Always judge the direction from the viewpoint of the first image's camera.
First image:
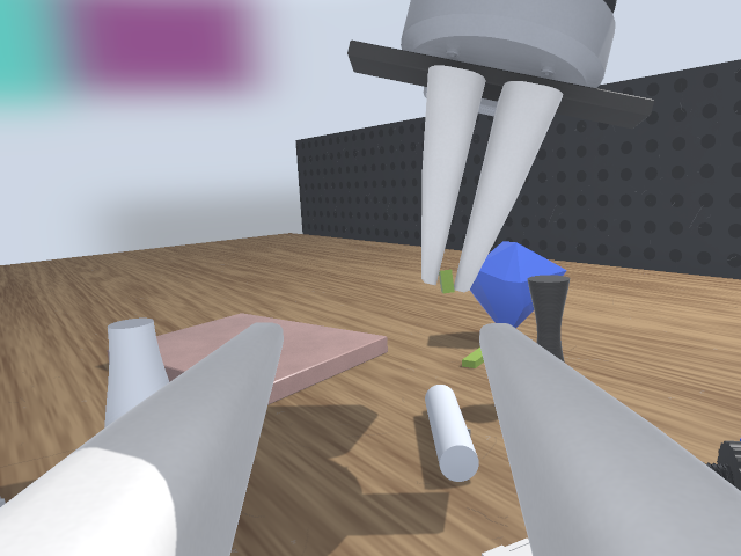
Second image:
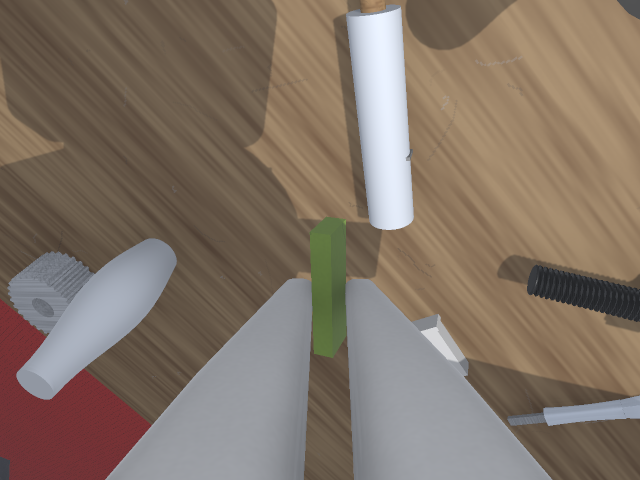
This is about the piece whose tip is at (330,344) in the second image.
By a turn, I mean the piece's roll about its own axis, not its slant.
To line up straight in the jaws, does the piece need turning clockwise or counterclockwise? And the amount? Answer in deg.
Clockwise, 21.2 degrees

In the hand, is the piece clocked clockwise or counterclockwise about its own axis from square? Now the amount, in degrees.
Counterclockwise, 21.2 degrees
